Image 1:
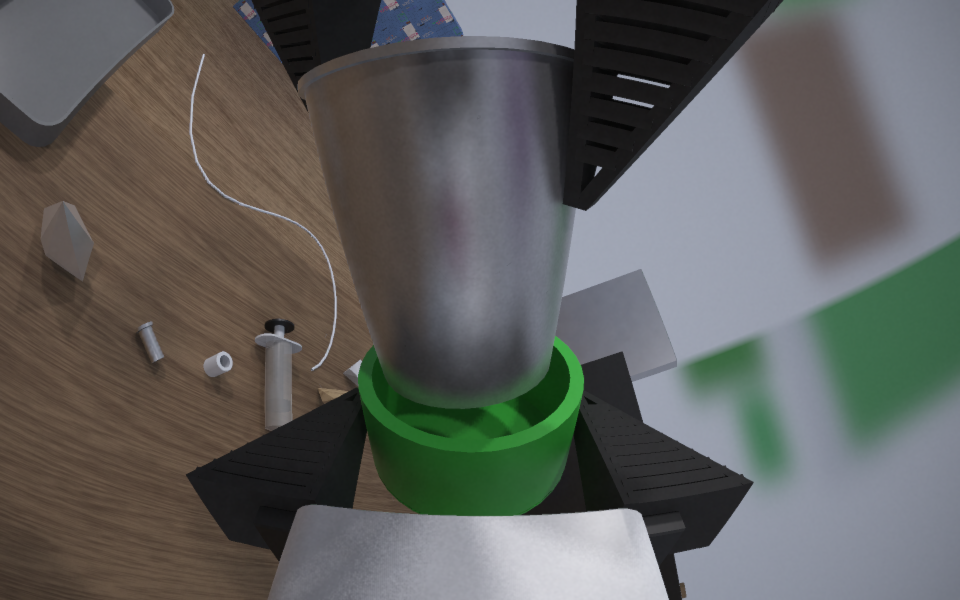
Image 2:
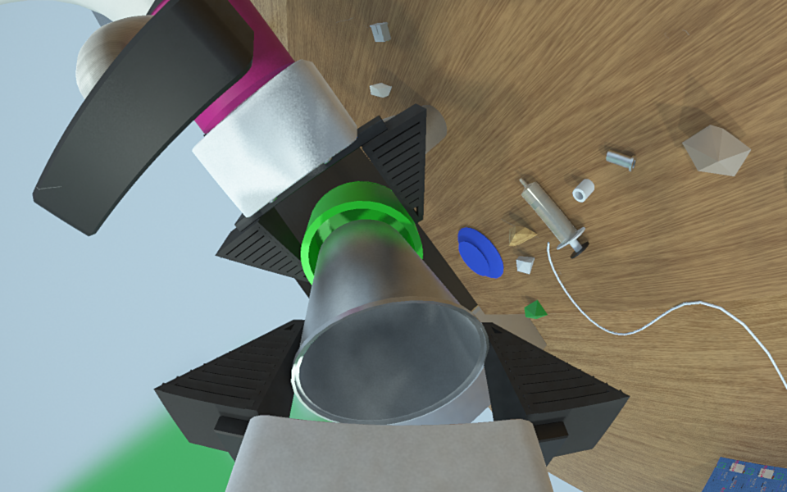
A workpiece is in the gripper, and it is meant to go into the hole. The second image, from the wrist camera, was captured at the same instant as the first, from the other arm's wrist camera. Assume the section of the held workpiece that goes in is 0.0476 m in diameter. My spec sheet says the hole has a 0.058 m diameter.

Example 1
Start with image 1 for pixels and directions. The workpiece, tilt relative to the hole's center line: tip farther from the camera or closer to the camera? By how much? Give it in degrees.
closer, 6 degrees
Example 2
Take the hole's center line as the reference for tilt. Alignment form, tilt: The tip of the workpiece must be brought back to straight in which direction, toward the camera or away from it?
The tip must be brought back 6° away from the camera.
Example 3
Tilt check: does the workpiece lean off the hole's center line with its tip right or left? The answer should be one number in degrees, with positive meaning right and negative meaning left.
4
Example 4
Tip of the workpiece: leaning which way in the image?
Right
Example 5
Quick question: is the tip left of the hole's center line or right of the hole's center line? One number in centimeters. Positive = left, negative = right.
0.13
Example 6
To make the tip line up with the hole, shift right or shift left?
right
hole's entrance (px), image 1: [471, 367]
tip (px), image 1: [466, 359]
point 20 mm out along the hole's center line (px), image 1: [472, 306]
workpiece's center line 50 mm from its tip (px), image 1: [454, 180]
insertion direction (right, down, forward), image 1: [-0.02, 0.89, 0.46]
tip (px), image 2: [363, 259]
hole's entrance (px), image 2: [361, 258]
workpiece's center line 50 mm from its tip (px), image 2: [380, 326]
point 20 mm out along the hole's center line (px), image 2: [362, 279]
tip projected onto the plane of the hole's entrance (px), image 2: [363, 256]
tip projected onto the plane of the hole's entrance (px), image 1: [466, 368]
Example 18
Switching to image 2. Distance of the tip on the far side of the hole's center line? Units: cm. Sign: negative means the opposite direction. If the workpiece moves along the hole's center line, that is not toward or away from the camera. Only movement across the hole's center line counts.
-0.12
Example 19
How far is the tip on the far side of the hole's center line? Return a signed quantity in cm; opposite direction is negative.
-0.12
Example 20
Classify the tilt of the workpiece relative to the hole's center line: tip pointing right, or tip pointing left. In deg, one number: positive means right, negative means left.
-7
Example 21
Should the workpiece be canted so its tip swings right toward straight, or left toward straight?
Right
